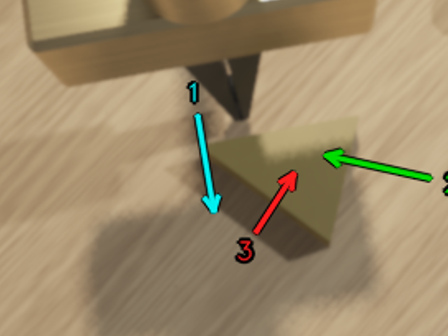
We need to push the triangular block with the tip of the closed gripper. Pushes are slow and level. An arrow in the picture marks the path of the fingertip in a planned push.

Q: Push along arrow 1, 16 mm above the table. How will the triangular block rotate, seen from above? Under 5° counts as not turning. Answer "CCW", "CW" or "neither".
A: CCW
